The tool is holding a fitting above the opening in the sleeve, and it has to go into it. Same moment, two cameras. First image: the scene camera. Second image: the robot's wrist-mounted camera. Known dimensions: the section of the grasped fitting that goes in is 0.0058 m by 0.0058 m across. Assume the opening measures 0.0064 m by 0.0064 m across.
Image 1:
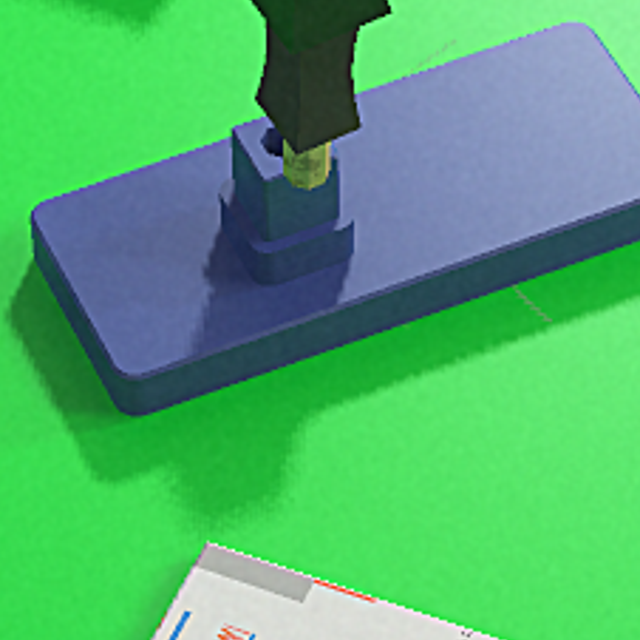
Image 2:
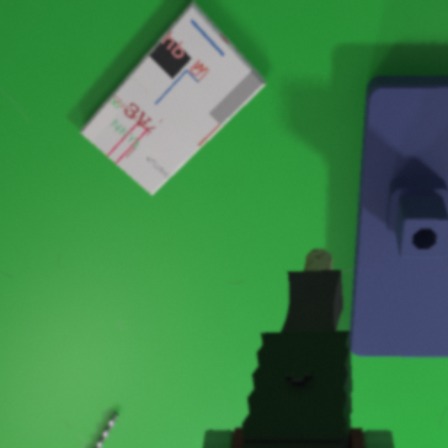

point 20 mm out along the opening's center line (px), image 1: (281, 41)
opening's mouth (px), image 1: (284, 140)
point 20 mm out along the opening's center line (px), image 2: (435, 281)
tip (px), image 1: (306, 172)
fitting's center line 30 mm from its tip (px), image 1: (310, 21)
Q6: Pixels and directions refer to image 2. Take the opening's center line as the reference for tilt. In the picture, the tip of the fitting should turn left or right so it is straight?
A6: left
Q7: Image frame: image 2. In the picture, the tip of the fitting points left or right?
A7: right
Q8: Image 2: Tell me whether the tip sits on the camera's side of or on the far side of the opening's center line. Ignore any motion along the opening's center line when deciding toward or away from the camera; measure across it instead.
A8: camera's side
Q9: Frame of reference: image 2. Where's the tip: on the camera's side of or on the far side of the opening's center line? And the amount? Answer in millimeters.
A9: camera's side, 14.0 mm
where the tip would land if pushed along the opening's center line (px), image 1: (309, 293)
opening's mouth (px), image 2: (424, 239)
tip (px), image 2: (319, 259)
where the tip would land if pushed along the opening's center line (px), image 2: (319, 208)
